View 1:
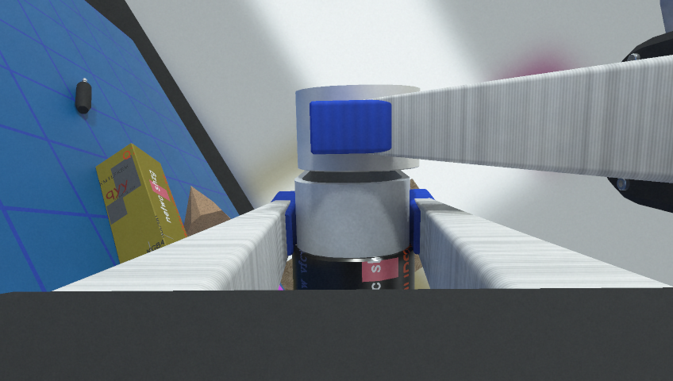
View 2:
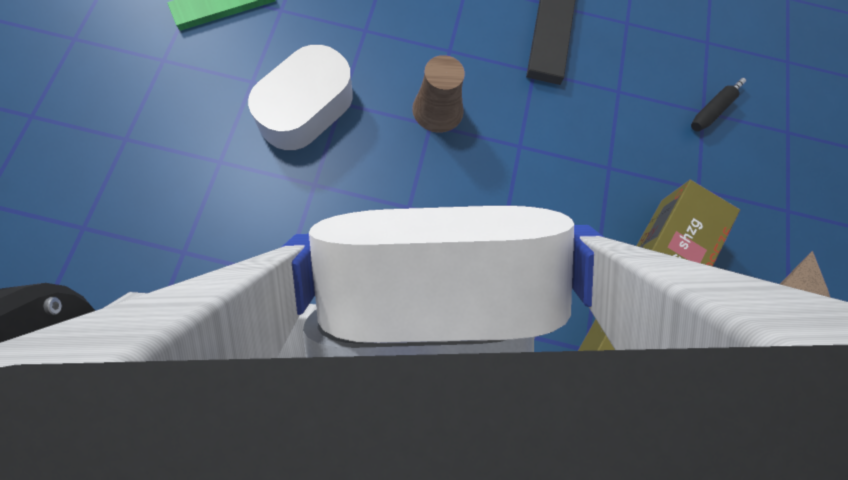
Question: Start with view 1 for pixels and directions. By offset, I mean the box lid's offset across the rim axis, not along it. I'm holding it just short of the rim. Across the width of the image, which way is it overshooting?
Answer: To the right.
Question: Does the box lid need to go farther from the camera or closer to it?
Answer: Closer to the camera, by 6.1 mm.
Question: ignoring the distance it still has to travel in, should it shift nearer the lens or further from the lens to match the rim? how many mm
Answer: nearer the lens, 6.1 mm
